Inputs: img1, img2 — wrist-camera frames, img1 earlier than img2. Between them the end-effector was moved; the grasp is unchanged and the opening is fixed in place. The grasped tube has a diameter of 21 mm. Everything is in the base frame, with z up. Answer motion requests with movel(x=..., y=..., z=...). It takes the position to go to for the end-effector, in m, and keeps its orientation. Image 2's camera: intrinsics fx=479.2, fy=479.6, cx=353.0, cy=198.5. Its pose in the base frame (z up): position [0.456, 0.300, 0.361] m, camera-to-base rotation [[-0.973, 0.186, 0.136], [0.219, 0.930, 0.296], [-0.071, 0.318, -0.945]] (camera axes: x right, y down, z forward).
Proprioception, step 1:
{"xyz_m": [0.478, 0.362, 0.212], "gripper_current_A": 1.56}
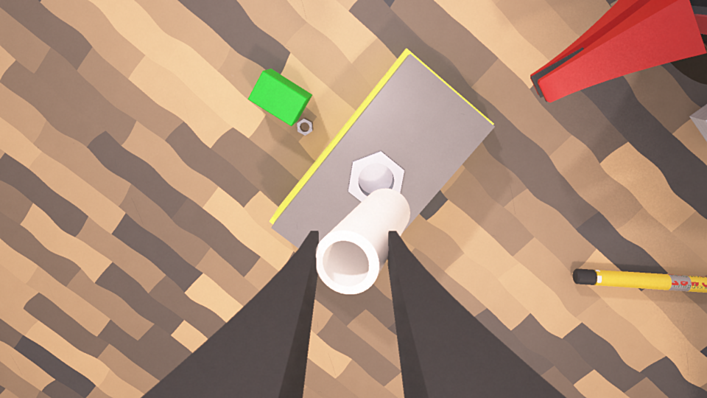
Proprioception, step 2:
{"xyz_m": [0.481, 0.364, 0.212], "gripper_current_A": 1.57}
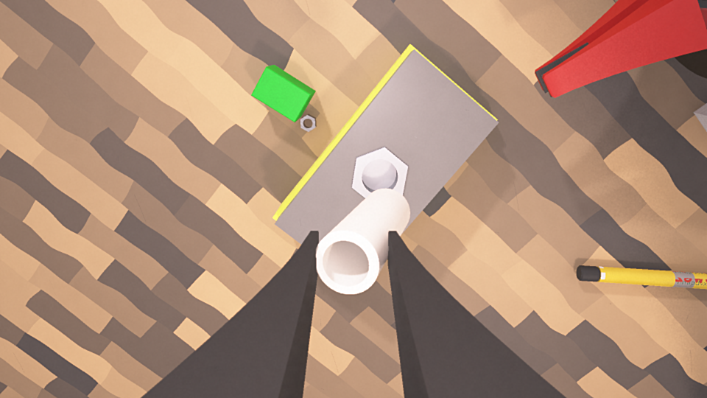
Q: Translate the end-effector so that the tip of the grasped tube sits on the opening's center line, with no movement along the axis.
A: movel(x=0.480, y=0.364, z=0.212)
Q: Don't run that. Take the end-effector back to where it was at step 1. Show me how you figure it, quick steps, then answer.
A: Now at [0.481, 0.364, 0.212]
Move by [-0.003, -0.002, 0.000]
x: 0.481 - 0.003 = 0.478
y: 0.364 - 0.002 = 0.362
z: 0.212 + 0.000 = 0.212
Final answer: movel(x=0.478, y=0.362, z=0.212)
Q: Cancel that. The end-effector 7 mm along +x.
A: movel(x=0.488, y=0.364, z=0.212)
